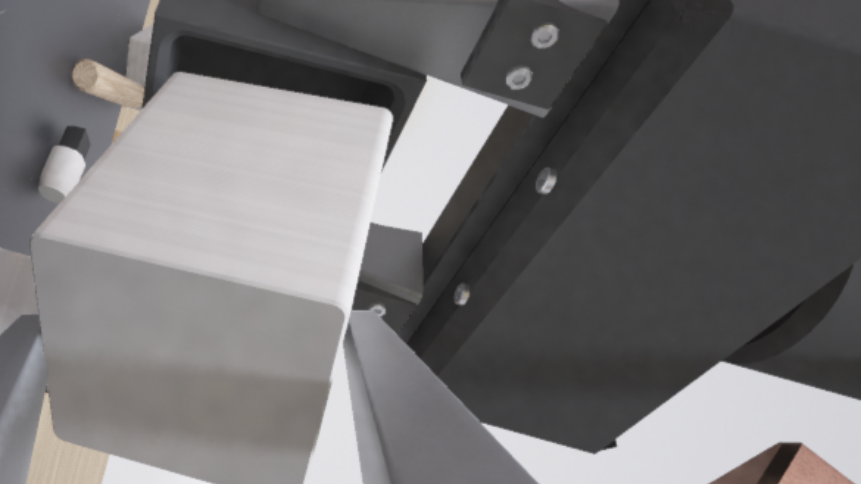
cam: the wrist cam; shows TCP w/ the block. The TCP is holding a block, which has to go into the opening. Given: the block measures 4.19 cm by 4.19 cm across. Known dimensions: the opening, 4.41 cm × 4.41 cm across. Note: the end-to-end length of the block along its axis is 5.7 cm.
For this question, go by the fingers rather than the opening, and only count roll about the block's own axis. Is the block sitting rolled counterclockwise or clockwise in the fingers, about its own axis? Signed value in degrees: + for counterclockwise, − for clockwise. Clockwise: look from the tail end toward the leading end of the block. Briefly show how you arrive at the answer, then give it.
Across its leading end, its midline runs from (168, 168) to (370, 209)
Square in the fingers, that would run from (168, 177) to (371, 200)
So it's rolled about 6° clockwise
Answer: -6
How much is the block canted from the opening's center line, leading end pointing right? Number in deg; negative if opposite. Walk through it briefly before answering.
Leading end at (266, 188)
50 mm back along its center line: (191, 350)
If it were straight, that would be at (239, 395)
The difference has a component of 52.1 px left
At about 6.53 px/mm, that's 52.1 / 6.53 = 8.0 mm
Its tail end leans asin(8.0 / 50) = 9° that way, so its leading end points right
Answer: 9
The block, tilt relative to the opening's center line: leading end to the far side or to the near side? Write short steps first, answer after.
Leading end at (266, 188)
50 mm back along its center line: (191, 350)
If it were straight, that would be at (239, 395)
The difference has a component of 30.4 px to the near side
At about 3.72 px/mm, that's 30.4 / 3.72 = 8.2 mm
Its tail end leans asin(8.2 / 50) = 9° that way, so its leading end points to the far side
Answer: far side
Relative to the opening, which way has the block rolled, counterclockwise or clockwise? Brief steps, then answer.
Across its leading end, its midline runs from (168, 168) to (370, 209)
Matched to the opening, that would run from (169, 153) to (364, 223)
So it's rolled about 9° counterclockwise
Answer: counterclockwise
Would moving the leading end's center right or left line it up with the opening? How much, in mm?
2.6 mm left
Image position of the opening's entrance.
(258, 157)
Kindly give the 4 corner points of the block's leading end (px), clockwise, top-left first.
(170, 69), (395, 109), (349, 291), (166, 250)
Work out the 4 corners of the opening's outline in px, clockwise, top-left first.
(171, 36), (399, 94), (325, 252), (143, 208)
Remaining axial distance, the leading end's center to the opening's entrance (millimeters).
9.6 mm
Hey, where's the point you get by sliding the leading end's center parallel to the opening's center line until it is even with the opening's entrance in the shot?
(270, 158)
